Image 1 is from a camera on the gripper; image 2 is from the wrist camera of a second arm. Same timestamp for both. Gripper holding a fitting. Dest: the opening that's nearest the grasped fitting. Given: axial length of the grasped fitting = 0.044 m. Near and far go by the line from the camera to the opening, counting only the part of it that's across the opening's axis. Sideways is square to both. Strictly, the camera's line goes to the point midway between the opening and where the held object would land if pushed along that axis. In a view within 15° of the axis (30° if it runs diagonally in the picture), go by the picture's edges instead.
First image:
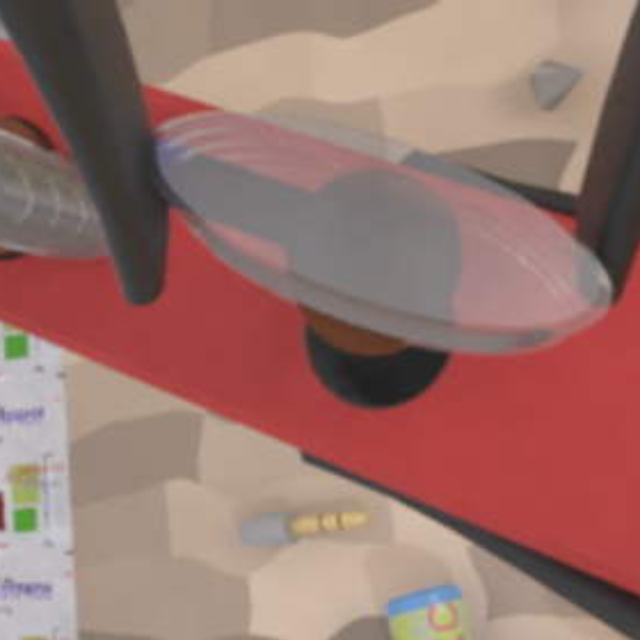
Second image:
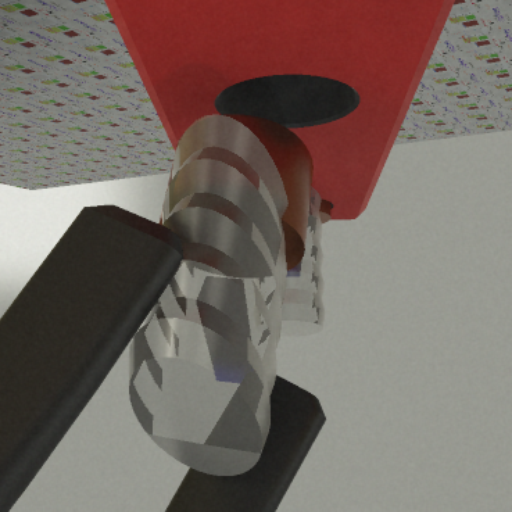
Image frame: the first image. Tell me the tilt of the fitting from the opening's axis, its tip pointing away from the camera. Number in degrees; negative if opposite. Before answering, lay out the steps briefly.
Tip at (372, 275)
30 mm back along its center line: (374, 240)
If it were straight, that would be at (284, 243)
The difference has a component of 78.6 px towards the camera
At about 7.92 px/mm, that's 78.6 / 7.92 = 9.9 mm
Its back end leans asin(9.9 / 30) = 19° that way, so its tip points away from the camera
So: 19

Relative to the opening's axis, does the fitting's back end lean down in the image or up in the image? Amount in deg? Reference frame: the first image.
6° up
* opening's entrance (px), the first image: (378, 328)
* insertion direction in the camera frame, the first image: [0.43, -0.08, 0.90]
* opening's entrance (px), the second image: (286, 104)
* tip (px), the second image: (245, 156)
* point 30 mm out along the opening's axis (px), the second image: (290, 287)
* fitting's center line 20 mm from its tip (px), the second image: (226, 265)
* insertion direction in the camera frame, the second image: [0.00, -0.96, 0.28]
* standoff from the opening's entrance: 8.8 mm
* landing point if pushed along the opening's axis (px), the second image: (244, 105)
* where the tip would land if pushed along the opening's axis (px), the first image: (393, 282)

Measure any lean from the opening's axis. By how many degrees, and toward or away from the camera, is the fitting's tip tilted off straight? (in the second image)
19 degrees, away from the camera.

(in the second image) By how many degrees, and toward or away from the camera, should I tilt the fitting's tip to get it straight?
19 degrees, toward the camera.
